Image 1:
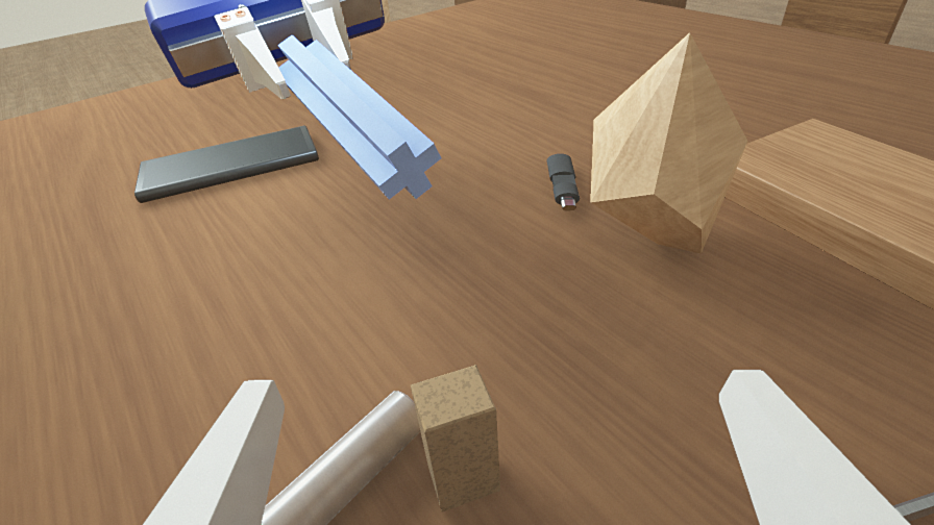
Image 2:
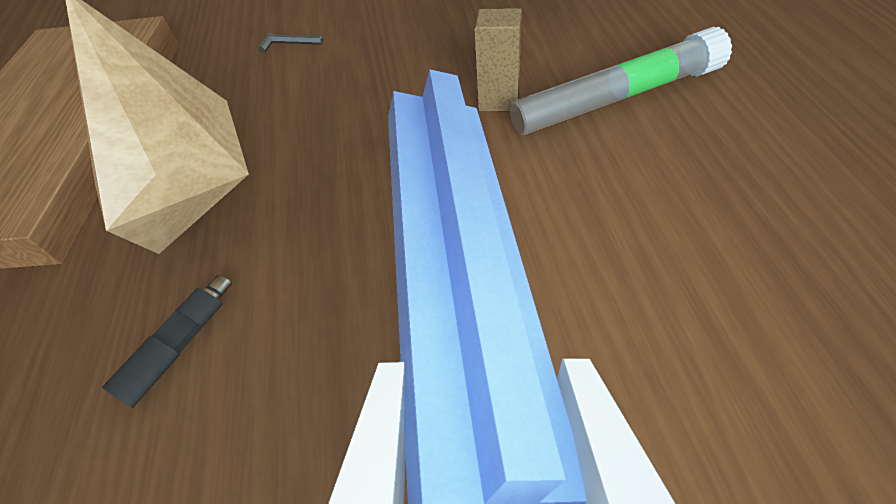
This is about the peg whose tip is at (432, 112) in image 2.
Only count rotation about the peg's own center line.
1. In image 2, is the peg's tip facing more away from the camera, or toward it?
Away
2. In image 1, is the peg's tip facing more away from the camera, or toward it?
Toward
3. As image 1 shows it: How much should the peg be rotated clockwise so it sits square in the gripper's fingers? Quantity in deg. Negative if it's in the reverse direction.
16
